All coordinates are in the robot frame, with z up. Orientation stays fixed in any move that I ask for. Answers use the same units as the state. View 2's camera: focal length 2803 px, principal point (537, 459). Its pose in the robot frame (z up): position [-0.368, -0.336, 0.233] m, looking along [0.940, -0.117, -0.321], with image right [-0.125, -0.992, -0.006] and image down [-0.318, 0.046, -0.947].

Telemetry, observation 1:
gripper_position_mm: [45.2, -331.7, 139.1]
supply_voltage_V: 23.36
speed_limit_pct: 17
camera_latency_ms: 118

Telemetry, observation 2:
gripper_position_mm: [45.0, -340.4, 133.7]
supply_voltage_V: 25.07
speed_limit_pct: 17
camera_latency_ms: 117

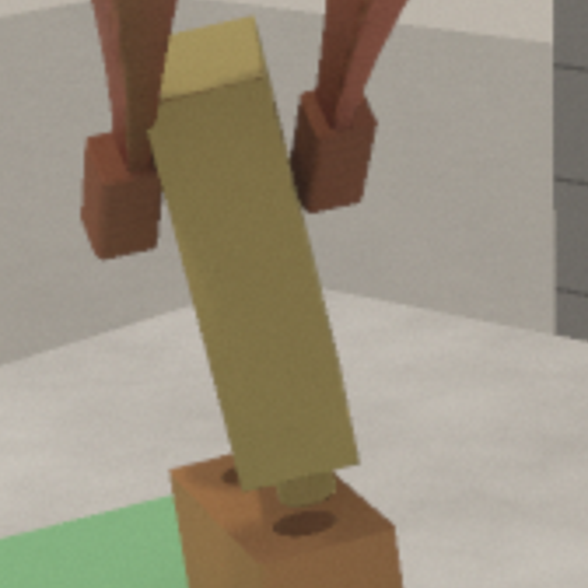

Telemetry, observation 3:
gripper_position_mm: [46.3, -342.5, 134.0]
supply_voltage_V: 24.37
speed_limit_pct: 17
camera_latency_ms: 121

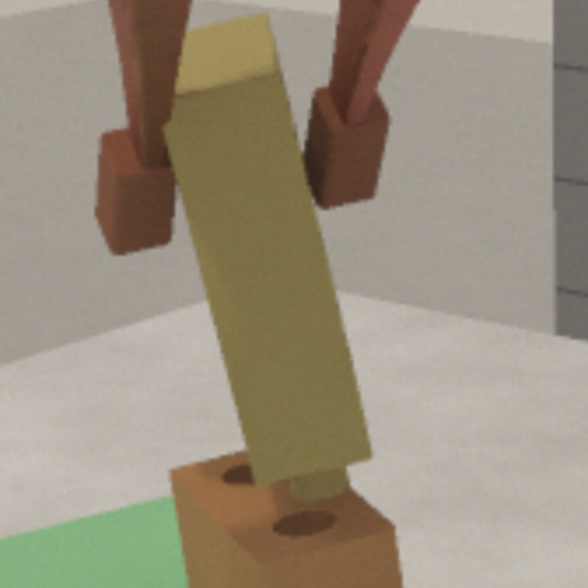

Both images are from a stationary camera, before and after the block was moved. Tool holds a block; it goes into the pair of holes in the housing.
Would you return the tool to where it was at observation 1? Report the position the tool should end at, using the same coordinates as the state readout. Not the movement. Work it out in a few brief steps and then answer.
Now at [46.3, -342.5, 134.0]
Move by [-1.1, 10.8, 5.1]
x: 46.3 - 1.1 = 45.2
y: -342.5 + 10.8 = -331.7
z: 134.0 + 5.1 = 139.1
Answer: [45.2, -331.7, 139.1]
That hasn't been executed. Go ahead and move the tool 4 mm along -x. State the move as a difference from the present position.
[-4.0, 0.0, 0.0]
